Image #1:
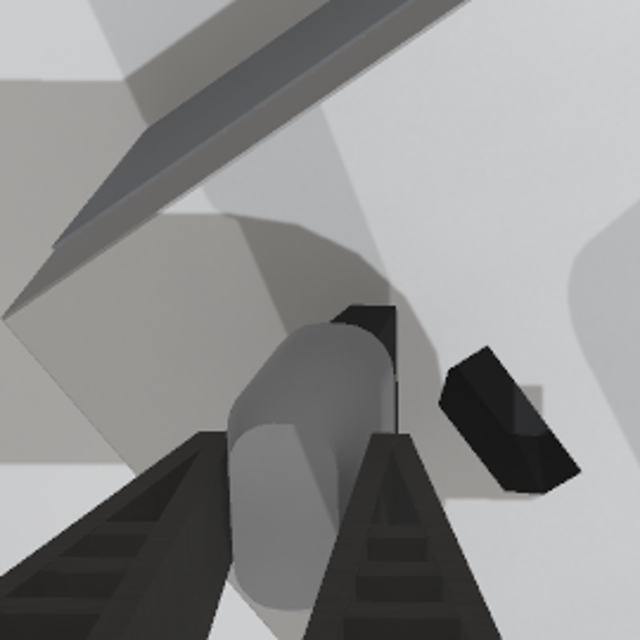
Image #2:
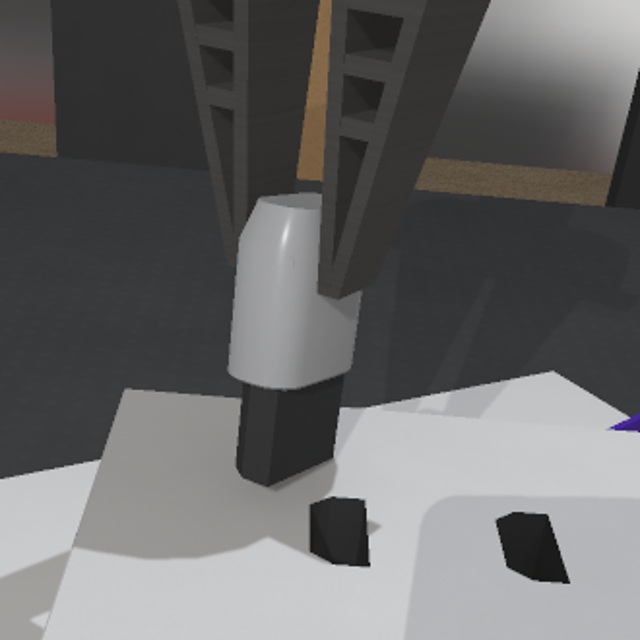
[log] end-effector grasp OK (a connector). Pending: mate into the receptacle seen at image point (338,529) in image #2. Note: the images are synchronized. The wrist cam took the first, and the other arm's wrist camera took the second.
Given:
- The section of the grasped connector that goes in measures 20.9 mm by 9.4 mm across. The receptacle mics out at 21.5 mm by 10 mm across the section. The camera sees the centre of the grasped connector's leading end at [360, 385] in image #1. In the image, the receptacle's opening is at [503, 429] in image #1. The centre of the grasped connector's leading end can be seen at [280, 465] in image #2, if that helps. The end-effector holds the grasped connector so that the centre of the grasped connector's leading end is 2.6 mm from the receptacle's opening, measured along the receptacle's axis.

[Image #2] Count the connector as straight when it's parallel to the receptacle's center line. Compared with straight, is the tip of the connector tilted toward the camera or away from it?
The tip is tilted 8° toward the camera.

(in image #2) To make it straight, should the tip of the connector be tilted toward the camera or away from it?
The tip should be tilted 8° away from the camera.

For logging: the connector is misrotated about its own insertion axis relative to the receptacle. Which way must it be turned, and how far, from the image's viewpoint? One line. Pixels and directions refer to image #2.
counterclockwise 34 degrees

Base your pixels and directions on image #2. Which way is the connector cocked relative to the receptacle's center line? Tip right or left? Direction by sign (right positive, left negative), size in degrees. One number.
-1

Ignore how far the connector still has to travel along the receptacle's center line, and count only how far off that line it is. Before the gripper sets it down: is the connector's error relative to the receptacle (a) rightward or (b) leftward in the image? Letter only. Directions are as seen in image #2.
b

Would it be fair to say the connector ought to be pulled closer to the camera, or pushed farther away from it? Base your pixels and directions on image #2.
pulled

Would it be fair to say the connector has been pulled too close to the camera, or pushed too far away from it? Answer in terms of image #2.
pushed

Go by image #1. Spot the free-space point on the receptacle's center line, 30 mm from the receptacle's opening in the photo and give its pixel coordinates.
[496, 544]

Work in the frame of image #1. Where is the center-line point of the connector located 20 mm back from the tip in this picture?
[331, 436]

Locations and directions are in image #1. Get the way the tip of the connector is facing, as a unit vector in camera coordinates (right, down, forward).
[0.06, -0.28, 0.96]

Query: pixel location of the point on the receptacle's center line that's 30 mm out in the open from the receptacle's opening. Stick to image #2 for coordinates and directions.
[360, 366]

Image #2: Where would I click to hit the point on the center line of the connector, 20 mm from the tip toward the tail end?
[292, 357]

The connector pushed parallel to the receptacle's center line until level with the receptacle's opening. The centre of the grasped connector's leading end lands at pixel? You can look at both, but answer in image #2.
[279, 477]

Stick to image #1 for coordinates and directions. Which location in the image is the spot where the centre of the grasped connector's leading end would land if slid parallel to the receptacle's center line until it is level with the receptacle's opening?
[362, 377]

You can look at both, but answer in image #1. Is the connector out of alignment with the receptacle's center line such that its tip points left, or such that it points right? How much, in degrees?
4° right

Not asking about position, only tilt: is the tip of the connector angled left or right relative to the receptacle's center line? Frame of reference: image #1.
right
